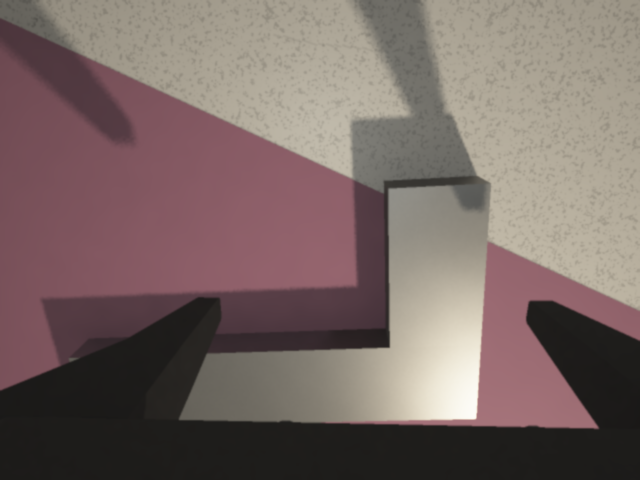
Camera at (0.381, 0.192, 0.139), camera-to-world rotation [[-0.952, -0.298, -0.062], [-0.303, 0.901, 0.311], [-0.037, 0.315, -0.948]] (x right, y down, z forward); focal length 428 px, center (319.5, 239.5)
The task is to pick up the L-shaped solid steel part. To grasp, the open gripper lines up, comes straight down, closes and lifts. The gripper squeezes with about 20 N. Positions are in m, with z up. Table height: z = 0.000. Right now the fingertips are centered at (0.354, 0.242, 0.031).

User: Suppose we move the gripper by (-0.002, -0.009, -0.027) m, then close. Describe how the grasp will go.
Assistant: It swings in the fingers, since they grip too far from its center of mass.

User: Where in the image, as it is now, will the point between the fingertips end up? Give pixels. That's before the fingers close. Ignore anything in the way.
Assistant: (381, 249)

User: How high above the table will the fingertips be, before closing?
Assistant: 0.004 m

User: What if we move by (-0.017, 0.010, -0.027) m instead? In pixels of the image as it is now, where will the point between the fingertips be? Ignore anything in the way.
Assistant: (401, 311)

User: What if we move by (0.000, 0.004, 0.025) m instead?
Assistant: (374, 373)
